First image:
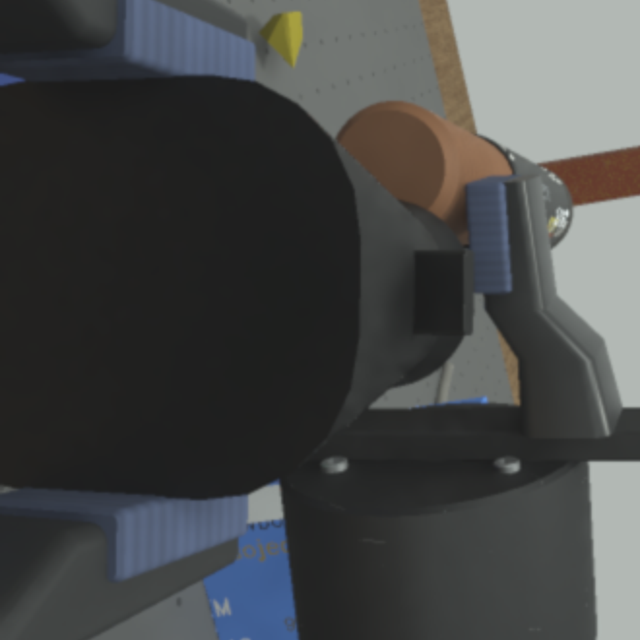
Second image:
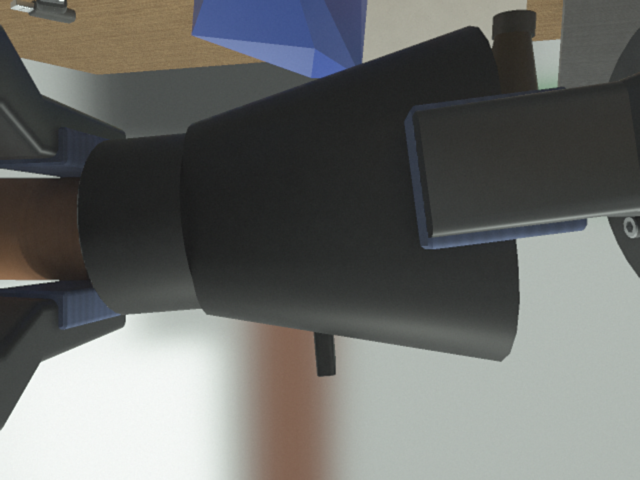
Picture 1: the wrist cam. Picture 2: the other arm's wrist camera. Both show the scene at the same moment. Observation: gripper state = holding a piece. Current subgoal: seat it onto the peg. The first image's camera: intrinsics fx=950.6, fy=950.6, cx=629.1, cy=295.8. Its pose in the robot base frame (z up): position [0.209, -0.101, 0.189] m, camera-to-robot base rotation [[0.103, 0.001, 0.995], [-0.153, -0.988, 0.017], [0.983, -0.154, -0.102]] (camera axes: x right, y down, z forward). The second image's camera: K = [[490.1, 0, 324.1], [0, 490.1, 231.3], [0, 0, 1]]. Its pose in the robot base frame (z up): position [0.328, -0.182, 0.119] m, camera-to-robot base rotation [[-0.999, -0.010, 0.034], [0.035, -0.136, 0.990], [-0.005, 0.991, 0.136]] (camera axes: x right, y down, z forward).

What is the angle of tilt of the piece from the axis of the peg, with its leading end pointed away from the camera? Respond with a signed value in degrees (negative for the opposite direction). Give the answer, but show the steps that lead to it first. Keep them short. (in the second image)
If it were straight, the piece would be seen about 64° from end-on
It's seen about 66° from end-on
Its rear end leans 66 - 64 = 2° further from the camera, so its leading end points nearer to the camera
Answer: -2
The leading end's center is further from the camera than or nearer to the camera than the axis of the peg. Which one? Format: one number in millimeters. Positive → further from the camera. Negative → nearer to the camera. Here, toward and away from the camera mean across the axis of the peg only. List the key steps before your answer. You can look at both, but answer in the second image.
The second image: leading end at (122, 227), peg at (154, 228)
The first image: leading end at (385, 293), peg at (389, 168)
Let g be the gap along the axis, d the offset away from the second image's camera, and s the offset downward in the second image
s ≈ -0.3 mm
In the second image it looks -5.7 mm out along the axis: 0.92 g + 0.38 d = -5.7
In the first image it looks 21.0 mm across the axis (down is positive): -0.95 d - 0.32 s = 21.0
Solving: g = 2.9 mm, d = -22.0 mm
Answer: -22.0
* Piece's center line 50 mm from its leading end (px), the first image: (202, 288)
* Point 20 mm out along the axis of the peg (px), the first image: (342, 153)
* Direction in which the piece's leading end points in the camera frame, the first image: [0.20, 0.01, 0.98]
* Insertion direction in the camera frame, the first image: [0.11, -0.02, 0.99]
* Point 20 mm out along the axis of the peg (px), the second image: (238, 228)
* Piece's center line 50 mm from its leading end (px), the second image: (385, 205)
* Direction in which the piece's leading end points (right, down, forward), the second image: [-1.00, 0.08, 0.02]
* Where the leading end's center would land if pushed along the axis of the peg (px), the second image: (106, 227)
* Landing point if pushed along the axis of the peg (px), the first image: (391, 293)
